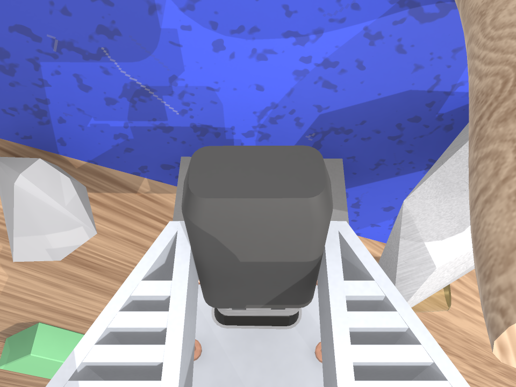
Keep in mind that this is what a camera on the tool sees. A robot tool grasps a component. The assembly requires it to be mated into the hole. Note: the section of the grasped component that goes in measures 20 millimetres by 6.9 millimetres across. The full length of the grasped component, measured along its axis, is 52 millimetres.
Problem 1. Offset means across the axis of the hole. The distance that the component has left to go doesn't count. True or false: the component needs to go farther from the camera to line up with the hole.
False
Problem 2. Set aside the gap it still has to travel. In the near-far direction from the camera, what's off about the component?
It's too far from the camera.
